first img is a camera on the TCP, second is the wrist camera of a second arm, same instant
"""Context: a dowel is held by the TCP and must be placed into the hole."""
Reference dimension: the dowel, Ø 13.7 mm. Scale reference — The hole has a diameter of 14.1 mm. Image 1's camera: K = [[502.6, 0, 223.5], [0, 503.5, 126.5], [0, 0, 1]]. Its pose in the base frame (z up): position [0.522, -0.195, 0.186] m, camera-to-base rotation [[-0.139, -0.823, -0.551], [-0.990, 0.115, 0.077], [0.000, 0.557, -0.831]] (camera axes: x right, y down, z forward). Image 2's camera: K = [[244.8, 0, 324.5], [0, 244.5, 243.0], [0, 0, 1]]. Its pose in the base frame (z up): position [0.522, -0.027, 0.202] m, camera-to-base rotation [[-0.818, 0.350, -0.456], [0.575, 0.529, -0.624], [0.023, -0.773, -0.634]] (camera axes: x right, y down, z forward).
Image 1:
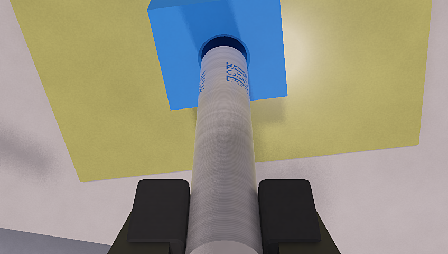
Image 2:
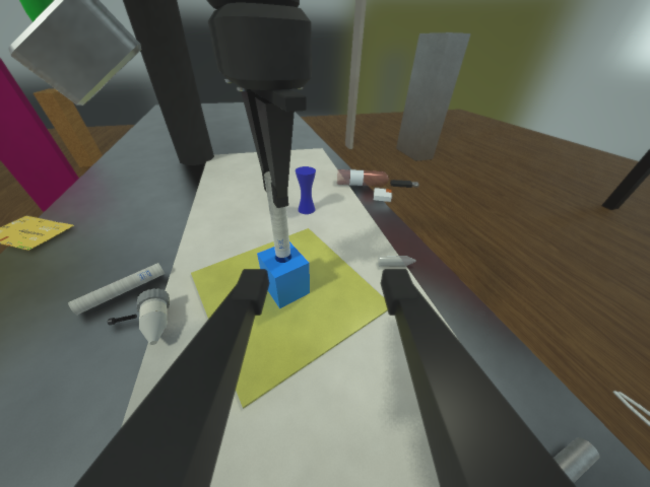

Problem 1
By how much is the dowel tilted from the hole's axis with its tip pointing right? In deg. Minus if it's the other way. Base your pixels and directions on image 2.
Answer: 0
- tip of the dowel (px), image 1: [223, 67]
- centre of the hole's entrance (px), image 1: [224, 58]
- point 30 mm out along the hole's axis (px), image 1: [224, 110]
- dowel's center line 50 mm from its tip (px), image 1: [223, 173]
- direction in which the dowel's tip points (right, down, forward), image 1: [0.00, -0.55, 0.83]
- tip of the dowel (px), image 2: [283, 252]
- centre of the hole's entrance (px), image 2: [283, 256]
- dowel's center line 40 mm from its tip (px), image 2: [278, 216]
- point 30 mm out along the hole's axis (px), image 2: [280, 231]
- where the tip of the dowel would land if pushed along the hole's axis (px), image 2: [283, 256]
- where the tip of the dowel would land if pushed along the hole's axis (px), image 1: [223, 59]
